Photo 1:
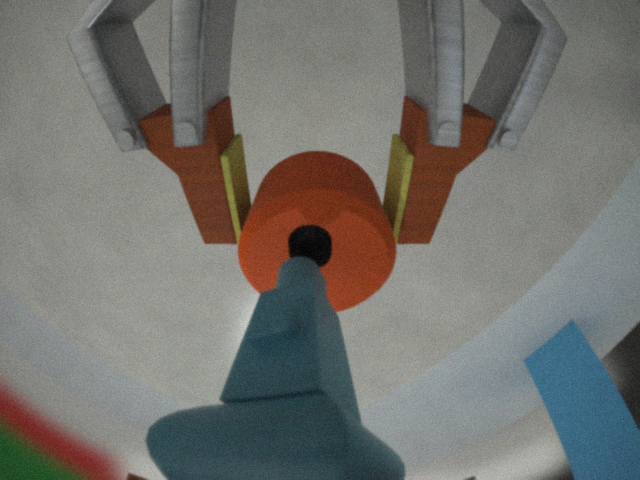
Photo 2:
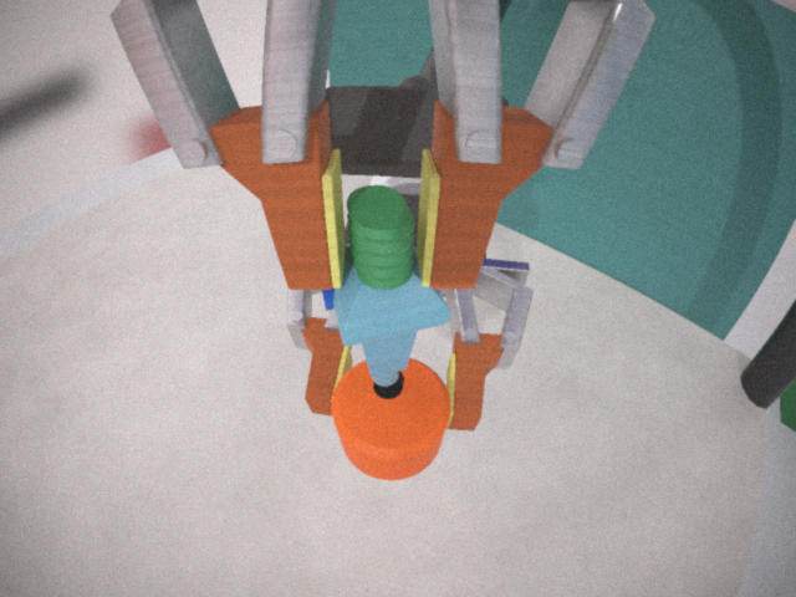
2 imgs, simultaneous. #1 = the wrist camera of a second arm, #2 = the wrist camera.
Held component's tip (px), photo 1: [302, 276]
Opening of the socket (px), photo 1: [310, 248]
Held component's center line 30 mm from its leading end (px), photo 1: [295, 432]
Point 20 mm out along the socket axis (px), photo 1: [307, 324]
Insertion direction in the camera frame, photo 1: [0.00, -0.55, 0.83]
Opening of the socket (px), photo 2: [388, 382]
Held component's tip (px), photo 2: [383, 371]
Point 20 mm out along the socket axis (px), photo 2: [388, 344]
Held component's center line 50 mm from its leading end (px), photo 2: [379, 229]
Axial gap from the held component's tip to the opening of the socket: 8 mm
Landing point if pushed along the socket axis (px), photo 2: [384, 384]
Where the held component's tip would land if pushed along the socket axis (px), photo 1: [304, 251]
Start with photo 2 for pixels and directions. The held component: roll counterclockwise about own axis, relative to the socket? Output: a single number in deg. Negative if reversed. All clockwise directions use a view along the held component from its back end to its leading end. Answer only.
24
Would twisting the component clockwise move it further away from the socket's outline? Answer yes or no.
No
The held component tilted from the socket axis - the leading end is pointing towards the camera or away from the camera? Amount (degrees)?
0°
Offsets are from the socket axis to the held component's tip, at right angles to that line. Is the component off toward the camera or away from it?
toward
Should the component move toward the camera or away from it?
away
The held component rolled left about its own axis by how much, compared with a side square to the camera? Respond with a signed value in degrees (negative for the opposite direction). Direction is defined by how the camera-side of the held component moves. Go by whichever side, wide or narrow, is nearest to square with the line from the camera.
-14
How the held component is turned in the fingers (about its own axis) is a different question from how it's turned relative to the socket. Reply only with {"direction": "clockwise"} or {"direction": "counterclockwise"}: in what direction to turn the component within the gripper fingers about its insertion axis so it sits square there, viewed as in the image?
{"direction": "clockwise"}
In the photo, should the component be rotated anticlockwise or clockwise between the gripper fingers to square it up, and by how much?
It should be rotated 15° clockwise between the fingers.
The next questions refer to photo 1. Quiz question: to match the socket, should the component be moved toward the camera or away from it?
Toward it
